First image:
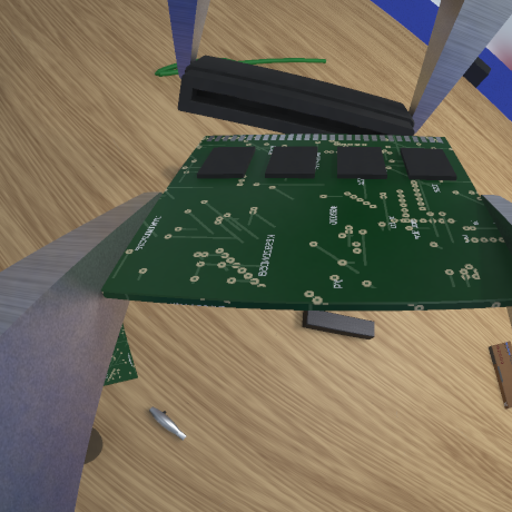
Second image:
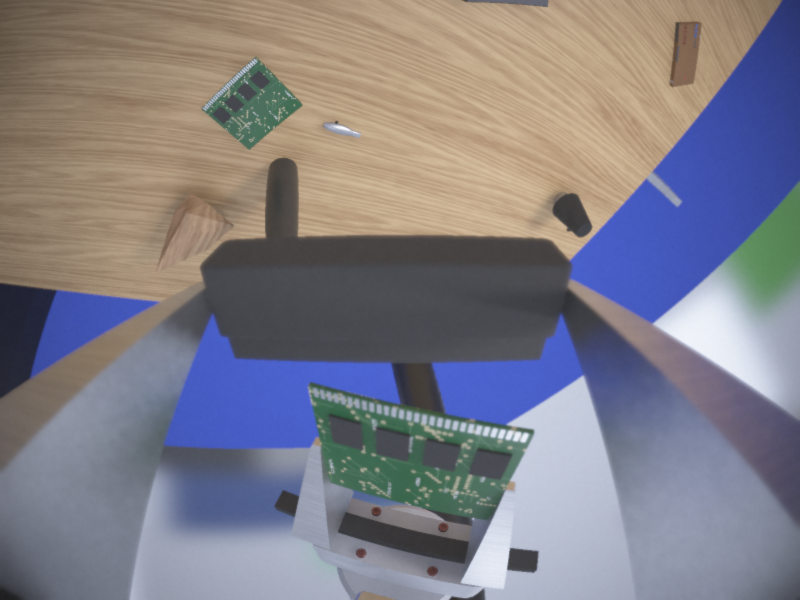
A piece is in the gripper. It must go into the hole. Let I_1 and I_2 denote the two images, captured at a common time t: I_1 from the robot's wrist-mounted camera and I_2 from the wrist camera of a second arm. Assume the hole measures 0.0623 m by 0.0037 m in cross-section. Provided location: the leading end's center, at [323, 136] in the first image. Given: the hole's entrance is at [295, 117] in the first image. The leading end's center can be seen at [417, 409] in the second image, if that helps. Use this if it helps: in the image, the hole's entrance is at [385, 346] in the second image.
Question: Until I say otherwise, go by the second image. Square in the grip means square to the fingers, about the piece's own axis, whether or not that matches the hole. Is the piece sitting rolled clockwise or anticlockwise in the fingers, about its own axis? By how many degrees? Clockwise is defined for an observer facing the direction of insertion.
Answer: 0°
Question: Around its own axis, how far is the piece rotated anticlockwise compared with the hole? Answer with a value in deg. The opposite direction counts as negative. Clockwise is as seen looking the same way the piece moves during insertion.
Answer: 15
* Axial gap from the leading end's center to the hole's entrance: 0.0183 m
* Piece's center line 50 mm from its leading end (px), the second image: [408, 495]
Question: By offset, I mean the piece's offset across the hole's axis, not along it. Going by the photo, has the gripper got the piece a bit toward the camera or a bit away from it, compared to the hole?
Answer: A bit toward the camera, 3.0 mm.
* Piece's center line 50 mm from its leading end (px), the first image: [312, 274]
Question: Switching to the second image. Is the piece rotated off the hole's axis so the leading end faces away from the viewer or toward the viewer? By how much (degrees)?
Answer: Toward, 2°
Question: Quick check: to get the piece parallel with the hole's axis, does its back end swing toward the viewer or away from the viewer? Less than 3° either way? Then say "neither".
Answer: neither
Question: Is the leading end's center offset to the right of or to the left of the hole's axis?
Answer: Right
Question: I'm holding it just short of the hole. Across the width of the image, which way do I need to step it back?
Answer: To the left.
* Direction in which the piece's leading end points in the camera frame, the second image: [0.03, -0.83, -0.55]
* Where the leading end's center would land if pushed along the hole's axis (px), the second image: [420, 355]
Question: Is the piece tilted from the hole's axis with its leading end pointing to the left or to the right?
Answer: Right
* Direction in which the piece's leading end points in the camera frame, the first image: [0.01, -0.54, 0.84]
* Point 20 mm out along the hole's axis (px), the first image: [290, 143]
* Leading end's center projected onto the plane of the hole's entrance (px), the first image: [323, 114]
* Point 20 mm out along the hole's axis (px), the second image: [387, 405]
